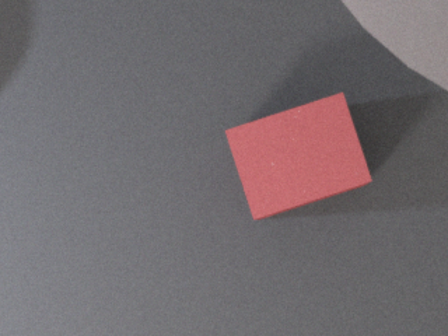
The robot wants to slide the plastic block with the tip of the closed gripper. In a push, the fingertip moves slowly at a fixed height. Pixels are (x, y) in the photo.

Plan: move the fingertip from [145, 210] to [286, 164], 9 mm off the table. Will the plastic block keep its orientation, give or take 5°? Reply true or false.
true
